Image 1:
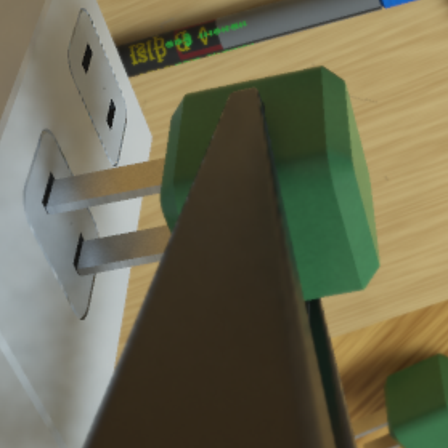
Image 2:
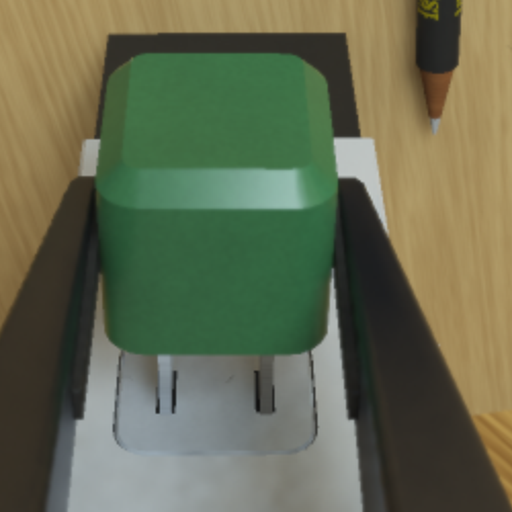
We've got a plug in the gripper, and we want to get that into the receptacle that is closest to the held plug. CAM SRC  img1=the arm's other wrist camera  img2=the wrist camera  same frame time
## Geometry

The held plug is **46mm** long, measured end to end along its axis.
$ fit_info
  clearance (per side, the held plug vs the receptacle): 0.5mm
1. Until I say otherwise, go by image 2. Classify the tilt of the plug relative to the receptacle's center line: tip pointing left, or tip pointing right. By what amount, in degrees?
left, 1°
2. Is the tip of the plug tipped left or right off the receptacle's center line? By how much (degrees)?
left, 1°
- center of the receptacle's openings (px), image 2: (215, 391)
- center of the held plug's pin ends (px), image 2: (215, 397)
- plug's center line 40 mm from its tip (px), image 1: (323, 178)
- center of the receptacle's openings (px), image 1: (64, 223)
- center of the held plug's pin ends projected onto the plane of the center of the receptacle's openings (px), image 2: (215, 398)
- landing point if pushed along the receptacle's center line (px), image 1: (63, 229)
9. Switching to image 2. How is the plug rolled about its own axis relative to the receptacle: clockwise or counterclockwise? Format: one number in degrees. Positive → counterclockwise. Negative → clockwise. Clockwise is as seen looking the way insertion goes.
0
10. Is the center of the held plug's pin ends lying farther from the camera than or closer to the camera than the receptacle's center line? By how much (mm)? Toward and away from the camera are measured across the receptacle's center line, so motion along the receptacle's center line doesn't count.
closer, 1 mm
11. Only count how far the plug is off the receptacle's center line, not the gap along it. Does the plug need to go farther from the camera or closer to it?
Farther from the camera, by 1 mm.
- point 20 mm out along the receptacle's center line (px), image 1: (190, 197)
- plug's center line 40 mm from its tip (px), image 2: (217, 149)
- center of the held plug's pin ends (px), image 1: (65, 228)
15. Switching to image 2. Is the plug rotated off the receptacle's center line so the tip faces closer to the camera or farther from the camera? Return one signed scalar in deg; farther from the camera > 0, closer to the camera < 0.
0
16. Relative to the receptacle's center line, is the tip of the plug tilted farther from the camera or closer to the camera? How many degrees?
0°
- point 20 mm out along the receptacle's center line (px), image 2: (214, 276)
